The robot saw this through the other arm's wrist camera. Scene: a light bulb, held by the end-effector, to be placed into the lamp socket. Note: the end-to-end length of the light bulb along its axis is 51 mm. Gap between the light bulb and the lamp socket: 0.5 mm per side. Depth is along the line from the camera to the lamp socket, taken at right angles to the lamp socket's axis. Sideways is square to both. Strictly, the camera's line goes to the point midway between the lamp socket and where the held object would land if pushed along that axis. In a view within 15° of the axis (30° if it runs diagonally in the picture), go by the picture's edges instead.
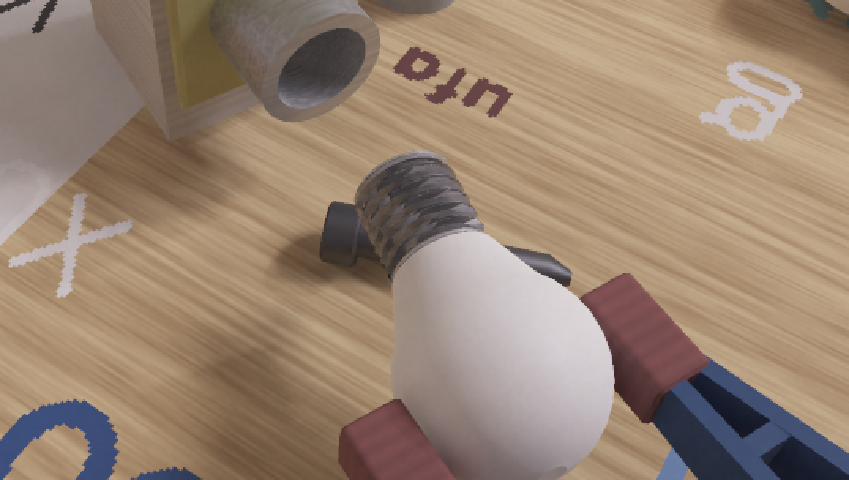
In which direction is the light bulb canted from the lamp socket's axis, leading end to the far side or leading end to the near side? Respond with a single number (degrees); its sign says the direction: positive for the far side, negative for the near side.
5.2
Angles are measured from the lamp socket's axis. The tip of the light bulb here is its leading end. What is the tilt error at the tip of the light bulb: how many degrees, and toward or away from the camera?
5.2° away from the camera
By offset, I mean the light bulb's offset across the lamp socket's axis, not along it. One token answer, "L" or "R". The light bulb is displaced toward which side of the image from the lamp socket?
L
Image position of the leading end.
[400, 183]
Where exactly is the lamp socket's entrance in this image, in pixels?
[322, 69]
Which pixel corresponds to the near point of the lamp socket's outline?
[302, 44]
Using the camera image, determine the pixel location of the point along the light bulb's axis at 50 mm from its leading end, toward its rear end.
[547, 466]
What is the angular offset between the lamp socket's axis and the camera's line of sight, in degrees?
54.0°
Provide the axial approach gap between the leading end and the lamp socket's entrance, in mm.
27.8 mm
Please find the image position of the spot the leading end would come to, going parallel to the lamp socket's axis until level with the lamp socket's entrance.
[312, 74]
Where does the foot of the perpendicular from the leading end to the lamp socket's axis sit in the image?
[410, 177]
